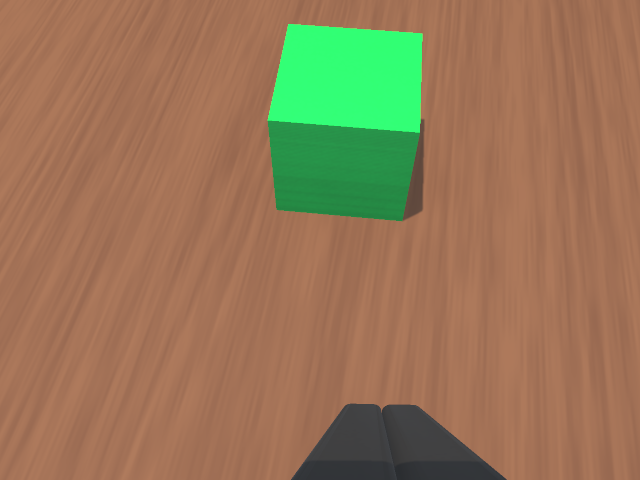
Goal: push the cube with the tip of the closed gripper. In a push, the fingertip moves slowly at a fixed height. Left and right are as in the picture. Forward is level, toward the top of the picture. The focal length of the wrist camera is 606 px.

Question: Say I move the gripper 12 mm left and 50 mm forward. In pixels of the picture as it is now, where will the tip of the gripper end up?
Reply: [310, 185]

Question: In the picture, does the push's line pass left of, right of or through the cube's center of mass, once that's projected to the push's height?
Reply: Left of it

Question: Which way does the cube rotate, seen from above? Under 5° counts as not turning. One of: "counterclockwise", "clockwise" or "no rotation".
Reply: clockwise
